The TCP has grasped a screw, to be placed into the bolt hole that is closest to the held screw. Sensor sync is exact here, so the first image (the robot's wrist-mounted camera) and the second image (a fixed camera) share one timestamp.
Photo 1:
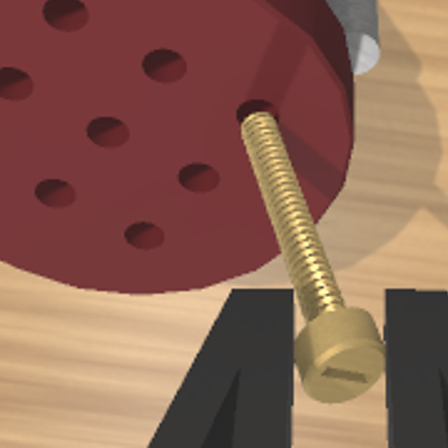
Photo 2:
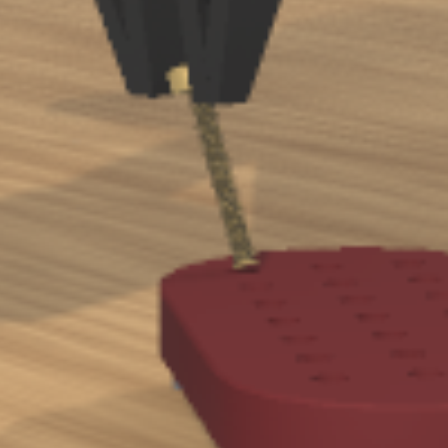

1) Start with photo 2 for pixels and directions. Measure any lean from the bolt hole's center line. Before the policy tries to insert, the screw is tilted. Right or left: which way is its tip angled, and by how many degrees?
Right, 14 degrees

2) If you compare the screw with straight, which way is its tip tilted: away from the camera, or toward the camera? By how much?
Toward the camera, 13 degrees

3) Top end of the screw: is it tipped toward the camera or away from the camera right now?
away

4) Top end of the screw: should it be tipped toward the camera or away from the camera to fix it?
toward
